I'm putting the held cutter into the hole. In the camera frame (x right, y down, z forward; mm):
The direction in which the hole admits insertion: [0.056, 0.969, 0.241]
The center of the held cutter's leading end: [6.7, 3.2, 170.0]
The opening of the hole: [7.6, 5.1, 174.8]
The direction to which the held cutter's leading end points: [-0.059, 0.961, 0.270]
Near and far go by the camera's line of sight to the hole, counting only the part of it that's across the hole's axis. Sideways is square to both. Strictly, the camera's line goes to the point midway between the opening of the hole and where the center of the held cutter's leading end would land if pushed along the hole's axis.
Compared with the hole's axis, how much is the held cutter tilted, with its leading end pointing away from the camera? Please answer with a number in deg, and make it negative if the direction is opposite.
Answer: +2
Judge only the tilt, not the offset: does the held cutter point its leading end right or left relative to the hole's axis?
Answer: left
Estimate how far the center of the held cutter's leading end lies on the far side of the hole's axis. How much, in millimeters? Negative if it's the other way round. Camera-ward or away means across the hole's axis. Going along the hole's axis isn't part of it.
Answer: -4.2
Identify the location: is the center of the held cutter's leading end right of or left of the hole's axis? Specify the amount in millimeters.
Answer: left, 0.6 mm
